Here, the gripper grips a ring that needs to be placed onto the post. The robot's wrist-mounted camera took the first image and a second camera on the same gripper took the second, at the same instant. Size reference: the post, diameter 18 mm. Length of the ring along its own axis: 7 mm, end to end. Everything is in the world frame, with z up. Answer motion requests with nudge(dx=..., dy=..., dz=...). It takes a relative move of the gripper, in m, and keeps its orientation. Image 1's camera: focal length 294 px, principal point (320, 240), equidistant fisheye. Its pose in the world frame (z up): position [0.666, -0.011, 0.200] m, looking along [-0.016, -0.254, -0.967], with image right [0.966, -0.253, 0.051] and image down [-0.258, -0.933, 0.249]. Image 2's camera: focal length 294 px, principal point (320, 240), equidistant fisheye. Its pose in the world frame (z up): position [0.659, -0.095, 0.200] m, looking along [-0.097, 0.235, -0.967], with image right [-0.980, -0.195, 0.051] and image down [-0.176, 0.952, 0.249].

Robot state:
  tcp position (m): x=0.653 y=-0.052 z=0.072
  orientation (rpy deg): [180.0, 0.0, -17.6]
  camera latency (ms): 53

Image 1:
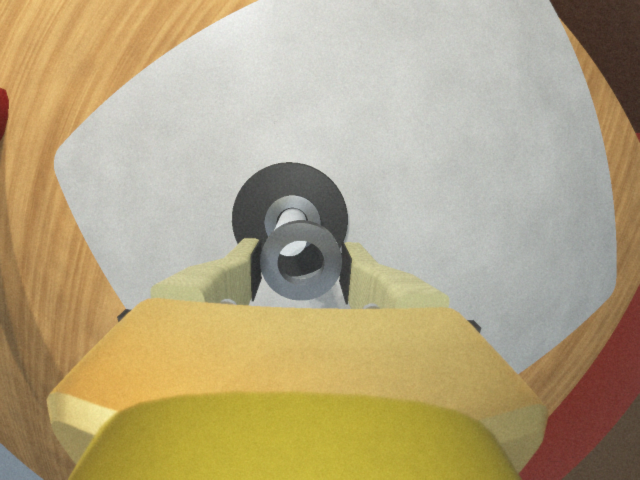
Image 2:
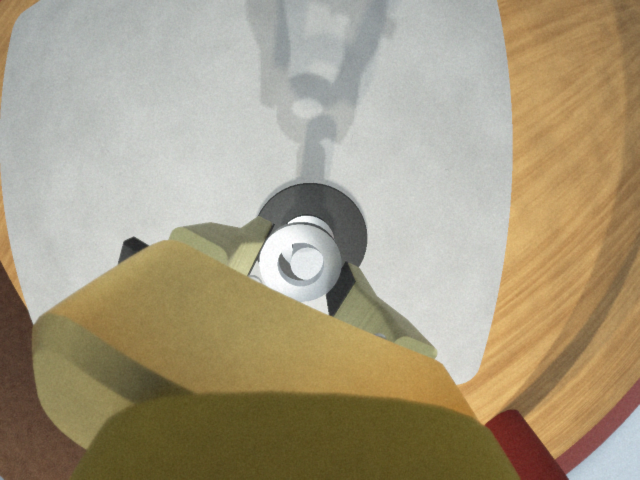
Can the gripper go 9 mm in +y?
nudge(dx=0.000, dy=0.009, dz=0.000)

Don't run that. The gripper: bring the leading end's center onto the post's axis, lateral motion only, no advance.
nudge(dx=-0.005, dy=0.007, dz=0.000)
